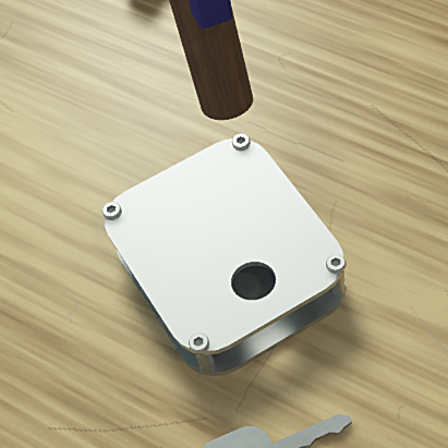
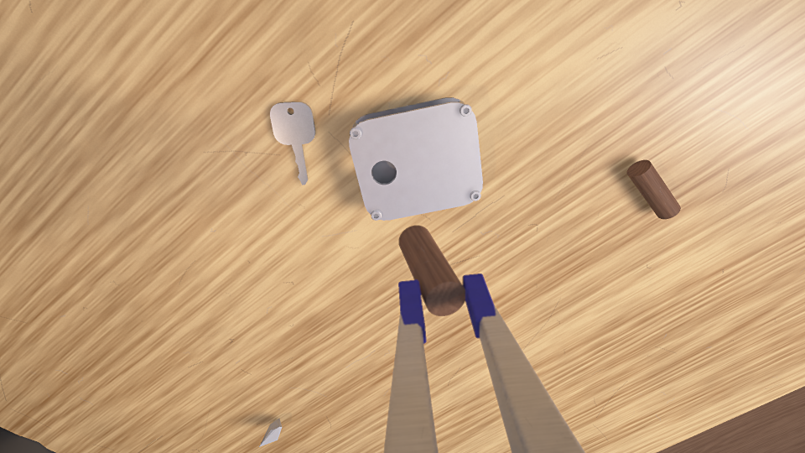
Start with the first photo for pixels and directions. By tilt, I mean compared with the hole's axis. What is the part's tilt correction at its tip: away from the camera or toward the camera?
The tip needs 10° away from the camera.
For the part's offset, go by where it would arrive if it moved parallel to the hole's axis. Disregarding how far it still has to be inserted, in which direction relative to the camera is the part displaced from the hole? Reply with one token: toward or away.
away
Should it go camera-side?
Yes.
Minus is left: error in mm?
4.3 mm
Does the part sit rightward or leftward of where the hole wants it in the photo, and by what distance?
Rightward, 4.3 mm
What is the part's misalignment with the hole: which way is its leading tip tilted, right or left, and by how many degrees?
Right, 2 degrees
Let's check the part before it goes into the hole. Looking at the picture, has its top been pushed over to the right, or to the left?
Left
